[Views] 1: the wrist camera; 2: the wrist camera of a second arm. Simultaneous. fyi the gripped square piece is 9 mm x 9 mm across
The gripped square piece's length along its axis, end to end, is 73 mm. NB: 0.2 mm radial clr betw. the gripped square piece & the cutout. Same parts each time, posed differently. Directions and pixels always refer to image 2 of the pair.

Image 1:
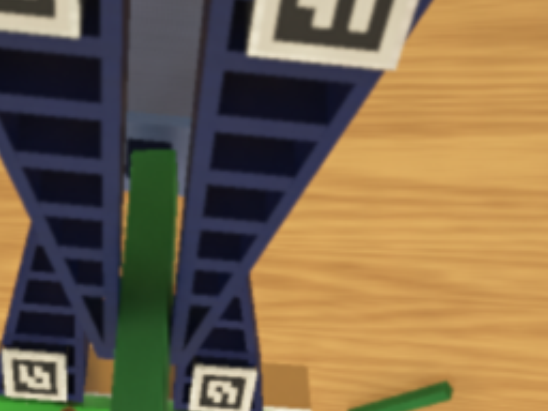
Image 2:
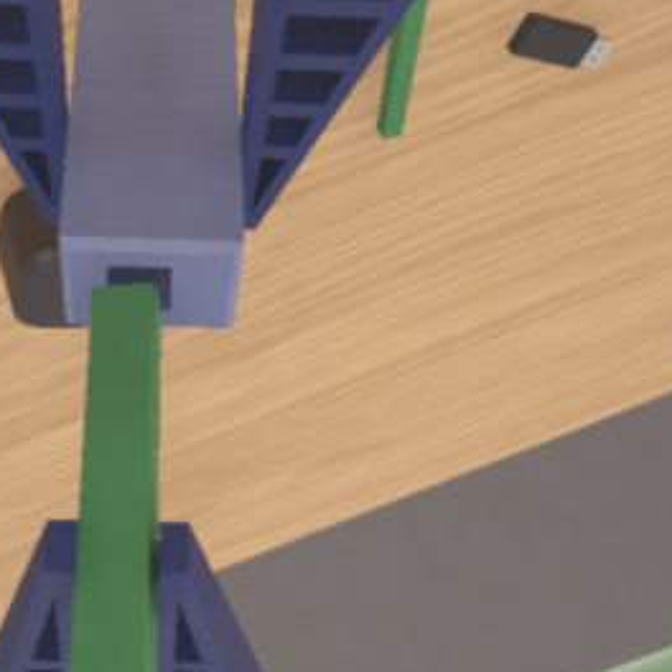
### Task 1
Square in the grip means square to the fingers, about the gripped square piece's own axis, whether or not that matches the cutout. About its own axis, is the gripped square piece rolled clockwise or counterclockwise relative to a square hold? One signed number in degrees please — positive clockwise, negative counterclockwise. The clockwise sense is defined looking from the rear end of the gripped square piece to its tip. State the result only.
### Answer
-8
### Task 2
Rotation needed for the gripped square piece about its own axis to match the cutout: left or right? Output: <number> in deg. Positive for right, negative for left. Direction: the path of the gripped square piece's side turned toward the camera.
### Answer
8
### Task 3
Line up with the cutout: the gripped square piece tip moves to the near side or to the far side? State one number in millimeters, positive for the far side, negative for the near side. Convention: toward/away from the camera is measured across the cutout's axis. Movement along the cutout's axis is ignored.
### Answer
-0.3
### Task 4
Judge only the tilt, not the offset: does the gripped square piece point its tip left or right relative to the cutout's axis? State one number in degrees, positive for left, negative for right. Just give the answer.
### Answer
0
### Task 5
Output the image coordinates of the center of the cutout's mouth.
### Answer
[139, 289]
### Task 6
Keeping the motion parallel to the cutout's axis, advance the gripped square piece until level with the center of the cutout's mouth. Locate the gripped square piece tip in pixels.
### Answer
[127, 290]
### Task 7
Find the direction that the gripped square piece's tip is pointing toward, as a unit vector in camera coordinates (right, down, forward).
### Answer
[0.00, -0.86, 0.51]
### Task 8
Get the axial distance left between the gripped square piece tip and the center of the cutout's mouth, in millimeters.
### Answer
3.0 mm

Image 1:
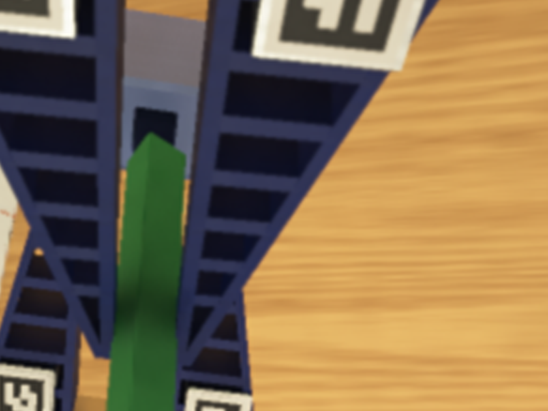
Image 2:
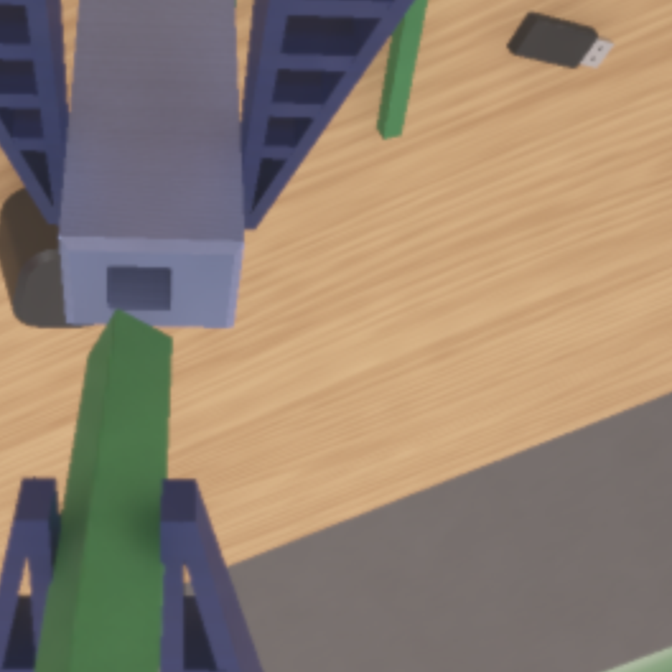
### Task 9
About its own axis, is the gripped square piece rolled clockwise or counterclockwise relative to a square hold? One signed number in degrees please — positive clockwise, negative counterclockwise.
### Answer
30
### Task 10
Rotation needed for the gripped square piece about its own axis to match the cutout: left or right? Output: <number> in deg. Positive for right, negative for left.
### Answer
-28
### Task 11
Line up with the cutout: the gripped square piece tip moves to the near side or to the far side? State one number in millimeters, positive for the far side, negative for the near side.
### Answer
1.3
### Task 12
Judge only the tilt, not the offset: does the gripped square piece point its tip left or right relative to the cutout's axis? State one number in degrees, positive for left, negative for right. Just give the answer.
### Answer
-2
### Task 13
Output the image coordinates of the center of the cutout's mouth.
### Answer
[139, 289]
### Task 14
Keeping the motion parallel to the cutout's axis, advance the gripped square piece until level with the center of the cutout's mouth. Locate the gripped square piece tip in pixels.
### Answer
[132, 282]
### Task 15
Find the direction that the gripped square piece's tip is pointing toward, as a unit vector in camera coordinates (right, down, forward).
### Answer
[0.01, -0.61, 0.79]
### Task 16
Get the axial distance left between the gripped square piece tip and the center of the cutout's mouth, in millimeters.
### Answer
11.8 mm

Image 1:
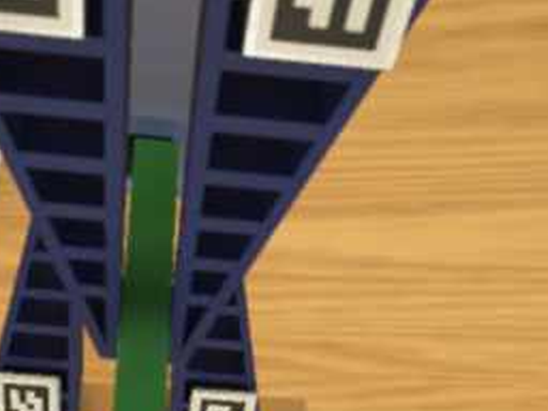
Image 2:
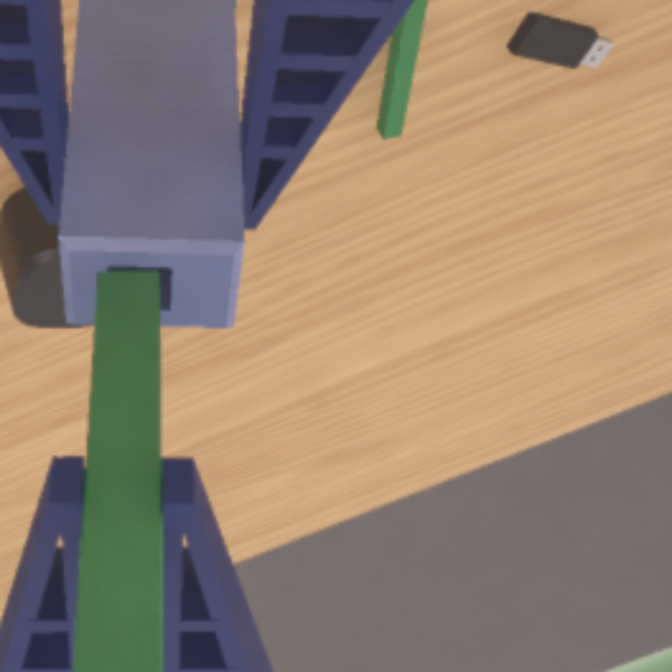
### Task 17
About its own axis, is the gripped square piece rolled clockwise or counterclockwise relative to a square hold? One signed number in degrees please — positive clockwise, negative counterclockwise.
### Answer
0
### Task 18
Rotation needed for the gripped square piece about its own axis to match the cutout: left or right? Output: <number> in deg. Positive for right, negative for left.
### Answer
1
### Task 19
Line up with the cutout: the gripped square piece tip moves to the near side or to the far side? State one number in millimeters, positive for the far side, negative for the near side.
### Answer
-0.5
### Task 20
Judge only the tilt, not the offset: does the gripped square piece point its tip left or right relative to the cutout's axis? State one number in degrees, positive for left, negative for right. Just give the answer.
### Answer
0
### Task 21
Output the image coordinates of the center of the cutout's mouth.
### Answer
[139, 289]
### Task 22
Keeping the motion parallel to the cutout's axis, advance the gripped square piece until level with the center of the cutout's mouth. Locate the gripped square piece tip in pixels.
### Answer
[129, 291]
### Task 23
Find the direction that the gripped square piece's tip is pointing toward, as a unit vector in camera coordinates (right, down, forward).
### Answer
[-0.02, -0.74, 0.68]
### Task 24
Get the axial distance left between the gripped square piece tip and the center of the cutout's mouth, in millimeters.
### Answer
1.1 mm

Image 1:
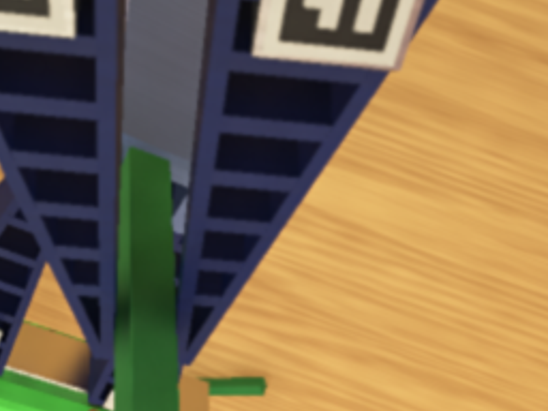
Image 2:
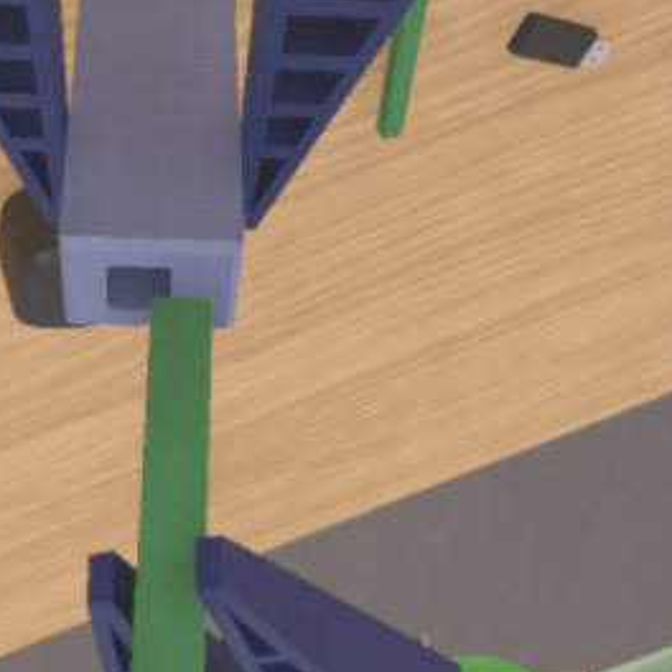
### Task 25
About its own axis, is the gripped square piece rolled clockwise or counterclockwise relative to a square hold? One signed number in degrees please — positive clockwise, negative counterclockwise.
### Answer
18
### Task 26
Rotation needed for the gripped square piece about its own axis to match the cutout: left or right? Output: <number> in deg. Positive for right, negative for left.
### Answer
2
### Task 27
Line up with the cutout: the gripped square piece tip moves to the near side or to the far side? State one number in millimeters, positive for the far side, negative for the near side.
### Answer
-4.7
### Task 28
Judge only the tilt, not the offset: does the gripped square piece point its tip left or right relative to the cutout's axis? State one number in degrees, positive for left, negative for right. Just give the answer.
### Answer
-2
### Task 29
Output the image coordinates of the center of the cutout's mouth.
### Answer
[139, 289]
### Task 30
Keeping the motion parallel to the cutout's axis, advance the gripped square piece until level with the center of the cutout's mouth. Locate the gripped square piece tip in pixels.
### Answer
[181, 311]
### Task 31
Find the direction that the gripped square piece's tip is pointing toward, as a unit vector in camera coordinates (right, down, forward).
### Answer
[0.03, -0.91, 0.41]
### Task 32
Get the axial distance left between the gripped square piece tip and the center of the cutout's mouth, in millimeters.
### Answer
0.8 mm

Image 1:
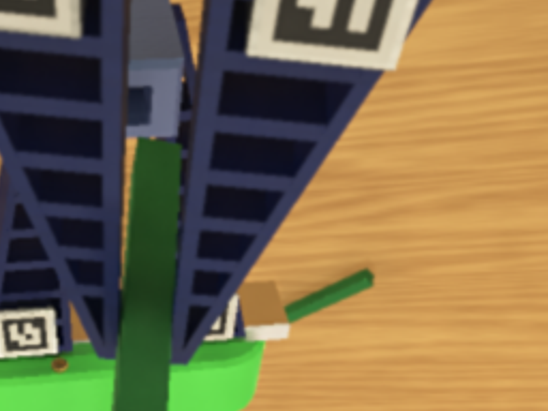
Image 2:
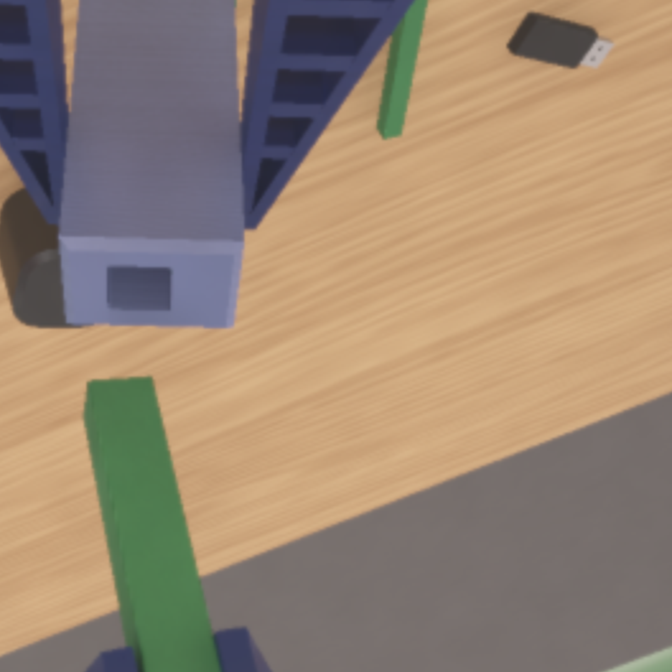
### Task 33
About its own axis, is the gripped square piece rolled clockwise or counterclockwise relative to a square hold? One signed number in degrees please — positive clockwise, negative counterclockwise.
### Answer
7
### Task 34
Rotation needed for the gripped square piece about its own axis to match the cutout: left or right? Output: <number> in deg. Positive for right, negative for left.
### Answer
-7
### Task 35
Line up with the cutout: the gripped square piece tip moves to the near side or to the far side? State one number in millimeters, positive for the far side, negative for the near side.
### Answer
-2.0
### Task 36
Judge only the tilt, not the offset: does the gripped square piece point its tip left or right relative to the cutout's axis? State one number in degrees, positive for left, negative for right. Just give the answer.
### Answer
12
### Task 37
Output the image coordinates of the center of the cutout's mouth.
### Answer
[139, 289]
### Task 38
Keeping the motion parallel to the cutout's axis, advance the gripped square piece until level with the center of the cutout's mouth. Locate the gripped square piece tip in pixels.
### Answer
[121, 297]
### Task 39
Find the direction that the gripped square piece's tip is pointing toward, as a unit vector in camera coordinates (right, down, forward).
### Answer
[-0.20, -0.85, 0.49]
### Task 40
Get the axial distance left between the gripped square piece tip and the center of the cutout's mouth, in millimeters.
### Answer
18.0 mm
